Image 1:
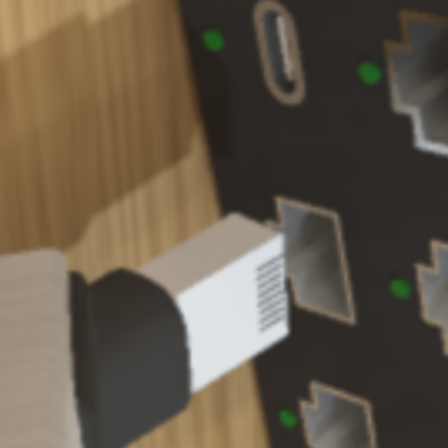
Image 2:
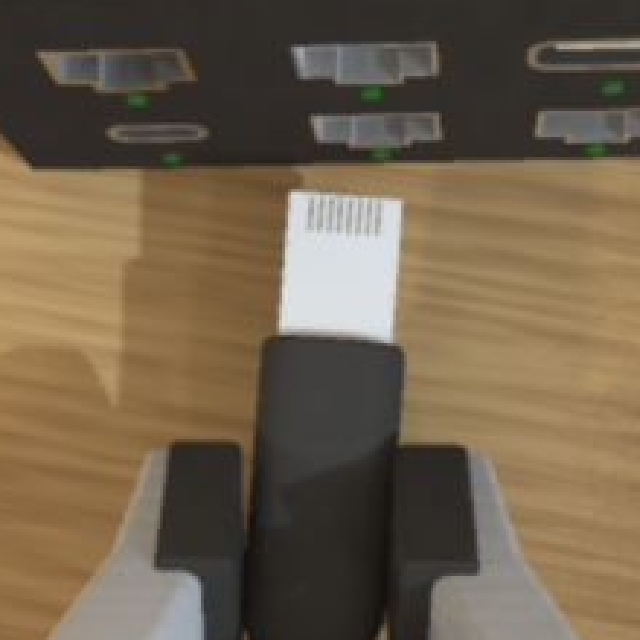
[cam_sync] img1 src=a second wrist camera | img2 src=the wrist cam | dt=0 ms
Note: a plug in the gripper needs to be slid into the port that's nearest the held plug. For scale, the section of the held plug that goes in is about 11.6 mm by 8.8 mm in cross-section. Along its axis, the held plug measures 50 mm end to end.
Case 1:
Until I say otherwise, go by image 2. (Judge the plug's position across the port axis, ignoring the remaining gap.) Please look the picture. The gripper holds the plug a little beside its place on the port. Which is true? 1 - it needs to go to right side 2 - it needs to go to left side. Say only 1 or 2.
1

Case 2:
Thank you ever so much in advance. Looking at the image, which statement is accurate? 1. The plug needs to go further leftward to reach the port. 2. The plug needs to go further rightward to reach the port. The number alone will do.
2

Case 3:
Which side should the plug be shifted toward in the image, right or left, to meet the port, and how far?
Right, 3.2 mm

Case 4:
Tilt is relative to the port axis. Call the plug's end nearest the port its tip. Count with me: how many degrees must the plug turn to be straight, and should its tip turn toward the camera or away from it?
3 degrees, away from the camera.

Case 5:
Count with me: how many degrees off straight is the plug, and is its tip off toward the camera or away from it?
3 degrees, toward the camera.

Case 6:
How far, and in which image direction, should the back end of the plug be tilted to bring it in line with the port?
4° to the right

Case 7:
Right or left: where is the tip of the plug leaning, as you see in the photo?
right
